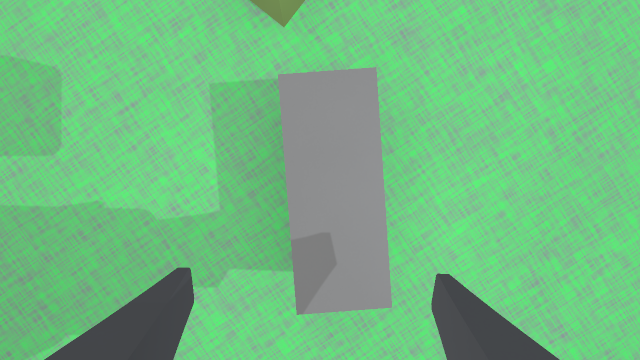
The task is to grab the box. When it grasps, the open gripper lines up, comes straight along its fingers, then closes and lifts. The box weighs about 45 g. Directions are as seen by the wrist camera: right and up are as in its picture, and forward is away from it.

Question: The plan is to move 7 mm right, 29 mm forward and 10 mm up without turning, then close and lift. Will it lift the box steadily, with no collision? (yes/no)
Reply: no

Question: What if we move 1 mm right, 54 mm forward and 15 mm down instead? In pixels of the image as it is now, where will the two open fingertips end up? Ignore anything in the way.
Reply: (238, 286) and (398, 290)

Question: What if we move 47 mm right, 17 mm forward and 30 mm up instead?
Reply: (362, 174) and (568, 180)
